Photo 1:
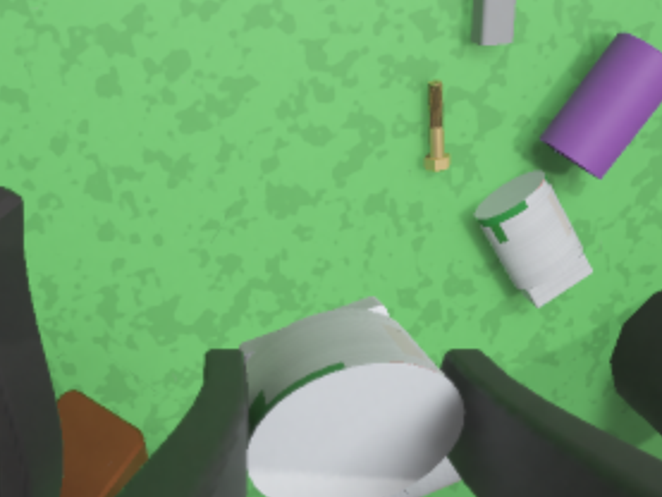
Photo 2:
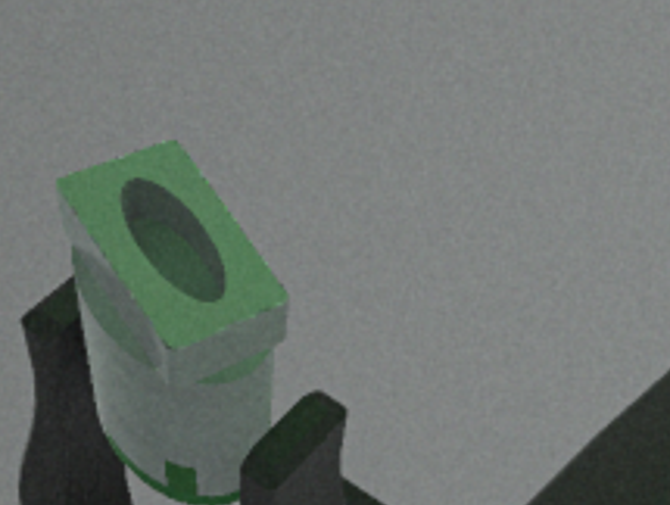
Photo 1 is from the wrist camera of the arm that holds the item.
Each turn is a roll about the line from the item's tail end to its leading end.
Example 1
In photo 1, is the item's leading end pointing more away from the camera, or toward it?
away
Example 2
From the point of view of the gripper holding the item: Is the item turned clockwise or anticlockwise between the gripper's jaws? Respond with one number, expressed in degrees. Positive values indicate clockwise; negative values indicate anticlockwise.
-20
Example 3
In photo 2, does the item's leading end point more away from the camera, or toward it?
toward
